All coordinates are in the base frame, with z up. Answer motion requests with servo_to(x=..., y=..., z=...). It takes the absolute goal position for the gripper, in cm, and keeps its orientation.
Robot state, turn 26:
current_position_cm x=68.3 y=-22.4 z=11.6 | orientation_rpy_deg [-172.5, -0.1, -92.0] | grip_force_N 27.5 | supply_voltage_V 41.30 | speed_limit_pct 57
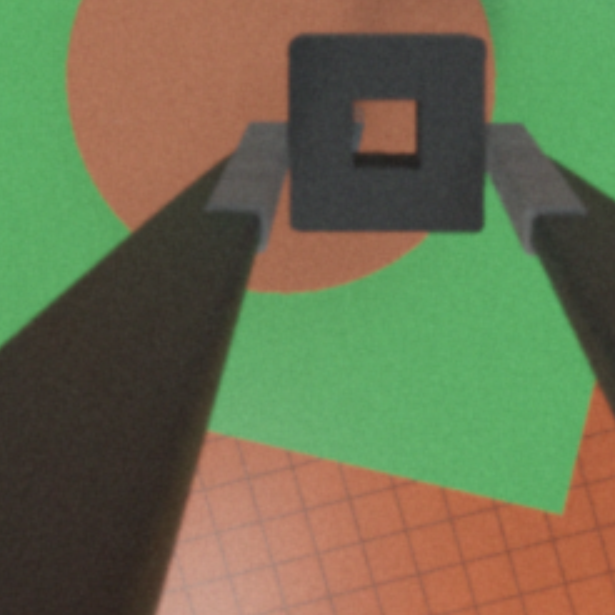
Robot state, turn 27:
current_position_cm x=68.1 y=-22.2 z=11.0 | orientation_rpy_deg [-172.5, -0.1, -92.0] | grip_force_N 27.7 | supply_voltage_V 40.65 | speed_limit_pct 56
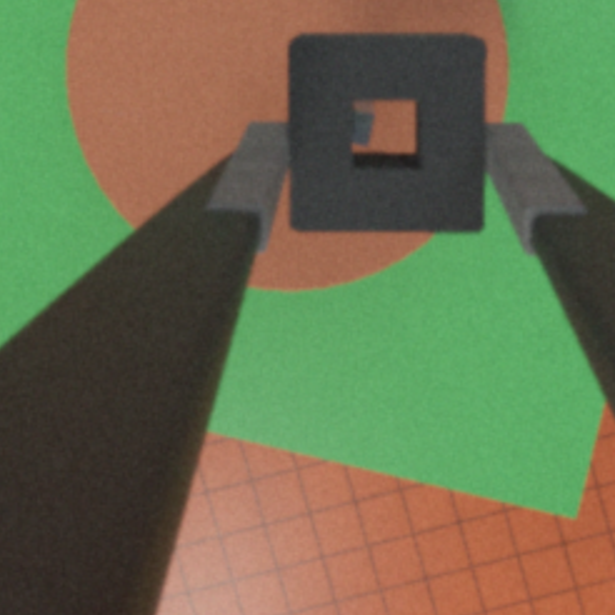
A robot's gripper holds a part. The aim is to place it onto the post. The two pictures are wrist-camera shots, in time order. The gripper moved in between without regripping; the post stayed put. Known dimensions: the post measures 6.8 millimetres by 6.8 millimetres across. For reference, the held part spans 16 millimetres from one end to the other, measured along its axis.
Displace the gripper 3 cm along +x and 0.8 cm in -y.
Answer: servo_to(x=71.1, y=-23.0, z=11.0)
